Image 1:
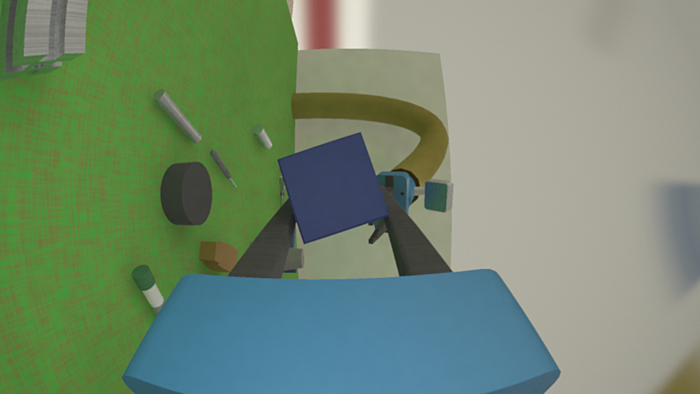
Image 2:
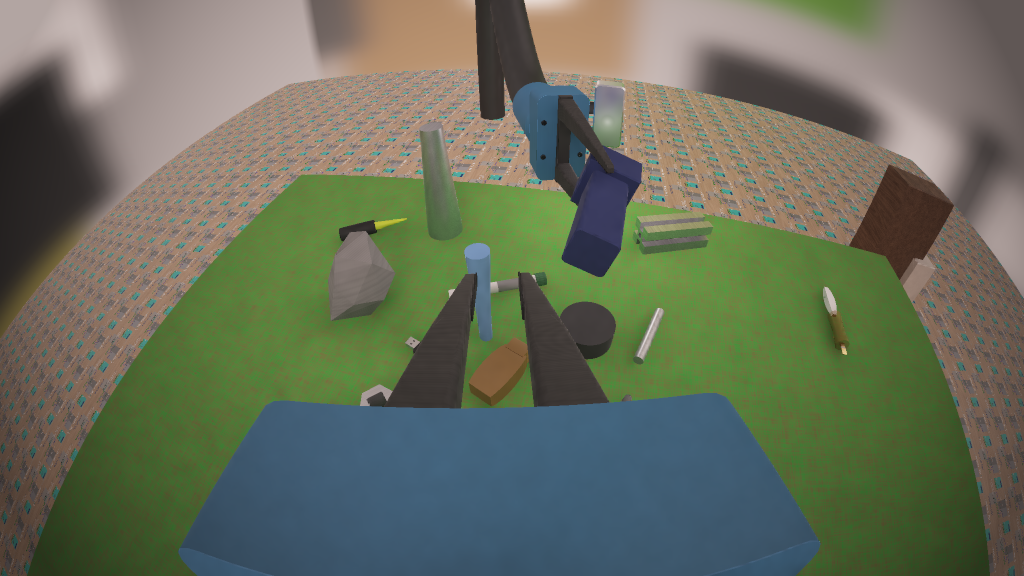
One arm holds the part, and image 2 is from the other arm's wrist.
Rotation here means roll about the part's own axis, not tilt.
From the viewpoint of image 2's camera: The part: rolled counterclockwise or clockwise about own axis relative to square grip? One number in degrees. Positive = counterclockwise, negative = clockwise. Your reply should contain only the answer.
-17
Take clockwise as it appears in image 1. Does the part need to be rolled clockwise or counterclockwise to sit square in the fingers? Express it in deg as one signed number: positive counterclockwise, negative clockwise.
-17
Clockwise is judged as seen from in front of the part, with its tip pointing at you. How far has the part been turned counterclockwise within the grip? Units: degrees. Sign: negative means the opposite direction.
-17
